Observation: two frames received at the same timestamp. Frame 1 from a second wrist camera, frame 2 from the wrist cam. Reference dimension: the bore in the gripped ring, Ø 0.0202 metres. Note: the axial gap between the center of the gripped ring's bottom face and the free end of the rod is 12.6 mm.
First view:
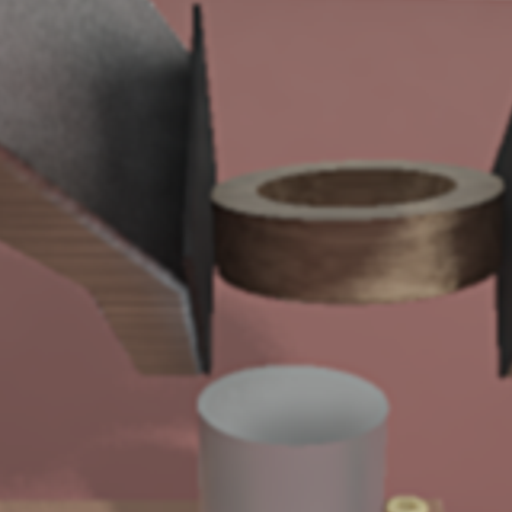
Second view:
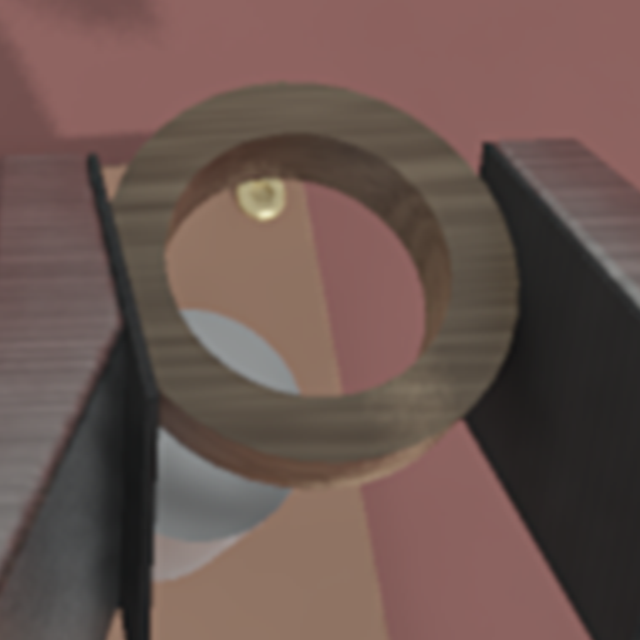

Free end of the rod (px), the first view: (293, 403)
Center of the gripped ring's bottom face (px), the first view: (358, 265)
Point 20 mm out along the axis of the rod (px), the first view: (297, 212)
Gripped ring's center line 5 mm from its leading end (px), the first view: (357, 217)
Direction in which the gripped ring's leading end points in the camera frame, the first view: [0.03, 0.94, 0.33]
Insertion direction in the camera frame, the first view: [-0.03, 0.92, 0.40]
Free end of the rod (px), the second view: (191, 421)
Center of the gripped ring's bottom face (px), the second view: (290, 298)
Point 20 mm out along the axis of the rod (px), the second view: (234, 361)
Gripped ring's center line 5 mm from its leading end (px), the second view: (300, 274)
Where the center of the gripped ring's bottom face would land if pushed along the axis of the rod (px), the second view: (258, 341)
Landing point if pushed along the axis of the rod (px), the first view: (353, 377)
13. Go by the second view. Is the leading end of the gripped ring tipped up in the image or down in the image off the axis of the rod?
Down
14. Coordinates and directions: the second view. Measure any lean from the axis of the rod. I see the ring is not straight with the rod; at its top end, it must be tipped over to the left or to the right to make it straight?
It must be tipped to the right.
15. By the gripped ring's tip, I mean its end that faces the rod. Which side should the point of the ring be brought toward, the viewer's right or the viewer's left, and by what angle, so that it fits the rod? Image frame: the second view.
The viewer's left, 3°
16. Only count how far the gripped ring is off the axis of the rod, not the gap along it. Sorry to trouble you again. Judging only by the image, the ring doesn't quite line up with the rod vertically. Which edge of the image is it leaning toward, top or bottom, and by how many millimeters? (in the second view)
Top, 6.8 mm
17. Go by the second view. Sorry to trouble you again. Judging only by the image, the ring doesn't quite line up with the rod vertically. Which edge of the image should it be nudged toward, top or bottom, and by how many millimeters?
Bottom, 6.8 mm
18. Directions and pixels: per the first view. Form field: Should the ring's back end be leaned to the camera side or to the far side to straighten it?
The back end should be leaned 4° to the camera side.
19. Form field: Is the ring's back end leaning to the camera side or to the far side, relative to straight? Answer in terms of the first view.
The back end leans 4° to the far side.
